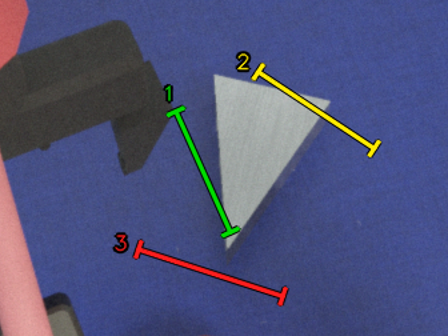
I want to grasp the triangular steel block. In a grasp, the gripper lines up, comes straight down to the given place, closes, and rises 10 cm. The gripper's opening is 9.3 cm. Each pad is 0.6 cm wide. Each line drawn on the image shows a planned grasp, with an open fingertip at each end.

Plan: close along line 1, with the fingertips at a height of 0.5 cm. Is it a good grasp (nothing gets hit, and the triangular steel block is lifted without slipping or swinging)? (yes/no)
no
